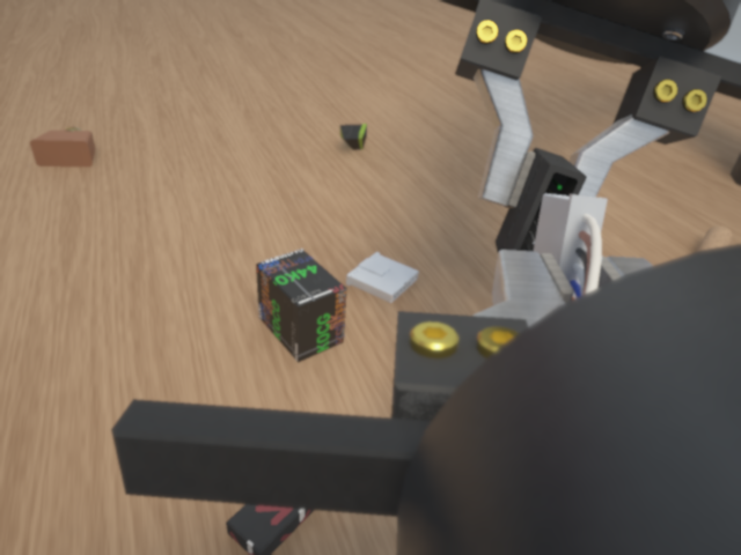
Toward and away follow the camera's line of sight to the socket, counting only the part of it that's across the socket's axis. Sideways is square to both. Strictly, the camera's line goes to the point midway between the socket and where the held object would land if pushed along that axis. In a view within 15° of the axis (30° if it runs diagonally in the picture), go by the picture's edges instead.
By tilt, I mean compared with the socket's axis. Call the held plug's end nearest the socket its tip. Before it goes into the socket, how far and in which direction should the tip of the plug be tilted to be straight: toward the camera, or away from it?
8° toward the camera
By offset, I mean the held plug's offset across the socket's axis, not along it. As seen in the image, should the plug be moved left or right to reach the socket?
Right
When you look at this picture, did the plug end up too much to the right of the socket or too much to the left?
left
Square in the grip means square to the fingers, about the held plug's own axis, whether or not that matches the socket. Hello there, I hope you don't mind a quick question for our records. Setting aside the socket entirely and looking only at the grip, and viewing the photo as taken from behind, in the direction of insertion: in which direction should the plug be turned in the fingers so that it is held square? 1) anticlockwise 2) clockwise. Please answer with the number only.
1
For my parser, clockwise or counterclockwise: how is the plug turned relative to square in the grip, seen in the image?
clockwise
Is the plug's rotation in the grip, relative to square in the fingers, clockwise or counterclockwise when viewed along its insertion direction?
Clockwise
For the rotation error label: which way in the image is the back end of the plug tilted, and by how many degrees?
Right, 7°
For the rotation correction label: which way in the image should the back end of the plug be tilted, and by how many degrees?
Left, 7°
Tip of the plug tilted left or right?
Left
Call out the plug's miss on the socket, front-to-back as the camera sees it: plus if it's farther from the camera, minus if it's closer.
+1.8 mm
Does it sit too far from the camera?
Yes.
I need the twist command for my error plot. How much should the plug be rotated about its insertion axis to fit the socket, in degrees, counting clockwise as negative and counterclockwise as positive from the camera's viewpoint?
-12°
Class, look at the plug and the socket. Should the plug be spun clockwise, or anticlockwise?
clockwise
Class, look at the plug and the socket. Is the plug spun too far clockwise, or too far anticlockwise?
anticlockwise
